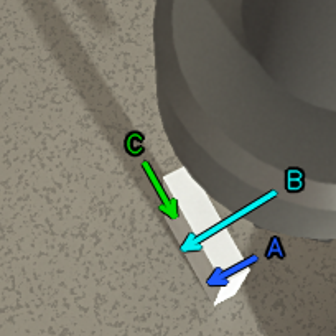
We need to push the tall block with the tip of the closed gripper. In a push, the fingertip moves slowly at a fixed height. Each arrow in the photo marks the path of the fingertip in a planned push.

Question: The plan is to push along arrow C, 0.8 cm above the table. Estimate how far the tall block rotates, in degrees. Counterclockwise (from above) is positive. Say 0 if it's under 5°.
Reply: 0
